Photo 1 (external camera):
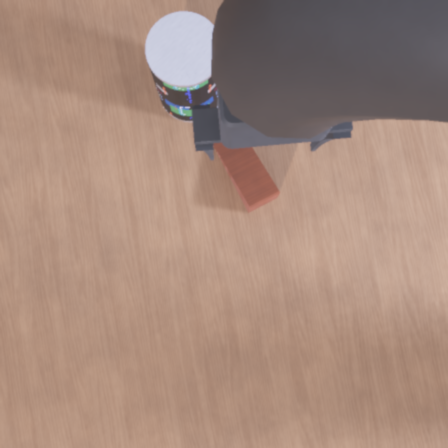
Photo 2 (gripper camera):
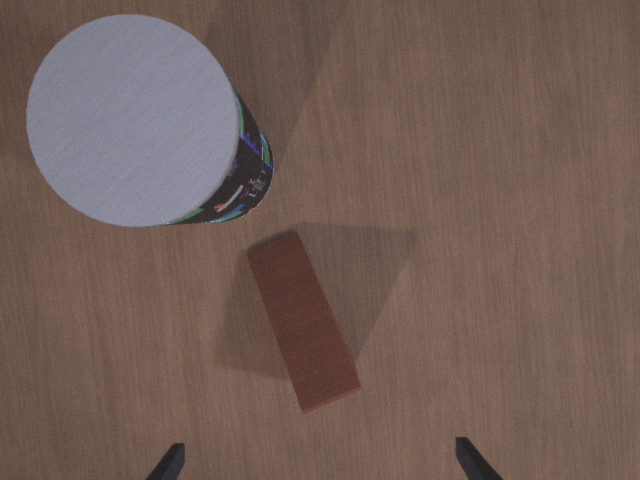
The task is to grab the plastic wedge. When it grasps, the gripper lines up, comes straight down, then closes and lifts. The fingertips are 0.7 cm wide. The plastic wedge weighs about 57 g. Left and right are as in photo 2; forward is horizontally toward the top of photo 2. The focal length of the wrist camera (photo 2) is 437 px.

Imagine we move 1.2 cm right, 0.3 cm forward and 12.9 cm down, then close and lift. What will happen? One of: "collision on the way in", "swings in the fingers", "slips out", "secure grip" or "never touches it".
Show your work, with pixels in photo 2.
Open fingertips: (270, 329) and (406, 326)
Their height above the table: 0.7 cm
Way in: clear.
The fingers overlap it by 2.4 cm from their tips.
Width at the pads: 3.5 cm
Once gripped, the pads press on it about 15° from head-on.
Weight: about 57 g
Center of mass: (309, 333), 0.2 cm horizontally from the middle of where it's gripped
The pads can hold that.
Answer: secure grip

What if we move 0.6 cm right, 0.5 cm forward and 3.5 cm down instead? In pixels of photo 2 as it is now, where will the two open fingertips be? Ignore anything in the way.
(228, 387) and (440, 383)

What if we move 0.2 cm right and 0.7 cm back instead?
(191, 474) and (461, 468)

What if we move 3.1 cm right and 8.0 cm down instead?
(299, 361) and (466, 357)

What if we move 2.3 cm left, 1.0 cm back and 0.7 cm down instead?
(119, 469) and (374, 463)

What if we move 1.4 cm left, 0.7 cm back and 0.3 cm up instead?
(135, 479) and (410, 473)

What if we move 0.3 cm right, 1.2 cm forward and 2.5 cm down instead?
(212, 379) and (440, 374)

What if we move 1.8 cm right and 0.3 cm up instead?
(246, 457) and (521, 451)
